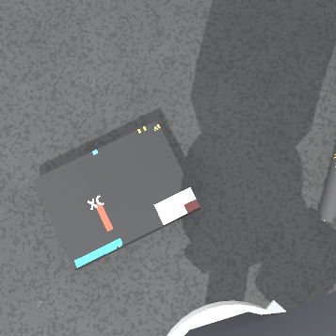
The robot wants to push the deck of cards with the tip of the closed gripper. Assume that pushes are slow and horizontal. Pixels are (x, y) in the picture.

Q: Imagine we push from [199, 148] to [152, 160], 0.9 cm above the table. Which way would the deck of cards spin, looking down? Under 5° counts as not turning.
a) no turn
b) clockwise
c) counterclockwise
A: c
